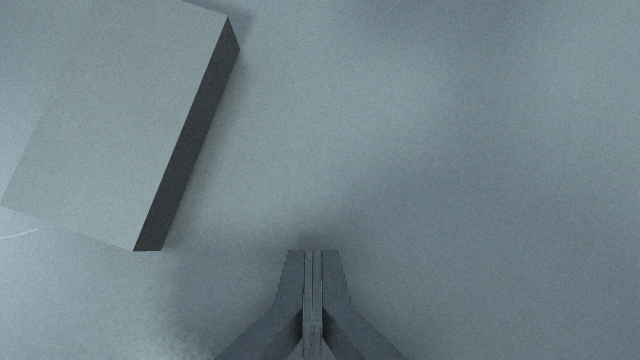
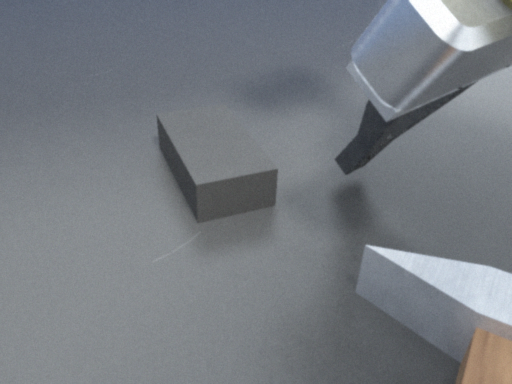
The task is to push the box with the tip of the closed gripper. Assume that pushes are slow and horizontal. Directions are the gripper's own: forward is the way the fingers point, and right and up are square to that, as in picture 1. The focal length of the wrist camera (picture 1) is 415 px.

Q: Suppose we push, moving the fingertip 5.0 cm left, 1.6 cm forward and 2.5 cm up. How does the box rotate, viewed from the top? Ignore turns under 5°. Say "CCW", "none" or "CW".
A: CW

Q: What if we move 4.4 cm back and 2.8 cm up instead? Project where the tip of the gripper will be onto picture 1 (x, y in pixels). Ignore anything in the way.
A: [313, 276]

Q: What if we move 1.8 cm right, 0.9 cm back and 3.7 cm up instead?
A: [390, 154]

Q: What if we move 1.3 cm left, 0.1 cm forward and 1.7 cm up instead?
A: [267, 209]

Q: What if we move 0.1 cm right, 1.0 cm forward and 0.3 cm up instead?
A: [316, 238]
